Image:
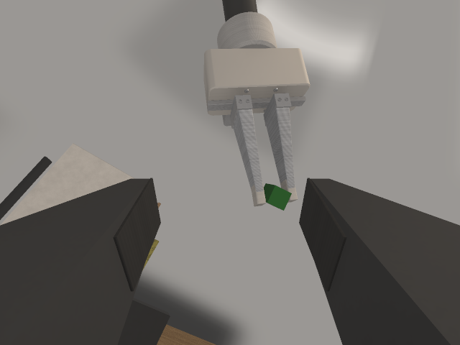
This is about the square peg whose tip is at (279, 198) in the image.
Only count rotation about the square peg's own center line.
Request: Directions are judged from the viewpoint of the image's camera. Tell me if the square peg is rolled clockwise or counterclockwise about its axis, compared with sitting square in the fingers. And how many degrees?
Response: 31° clockwise

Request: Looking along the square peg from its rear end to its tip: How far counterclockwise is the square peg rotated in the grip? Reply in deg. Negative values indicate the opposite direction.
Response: 31
